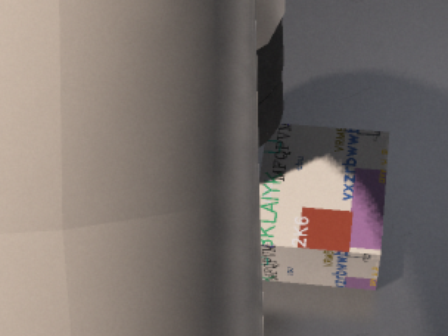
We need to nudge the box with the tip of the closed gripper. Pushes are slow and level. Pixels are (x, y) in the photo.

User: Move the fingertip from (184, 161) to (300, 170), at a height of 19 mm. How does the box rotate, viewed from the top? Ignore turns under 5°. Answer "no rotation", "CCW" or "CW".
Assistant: CW
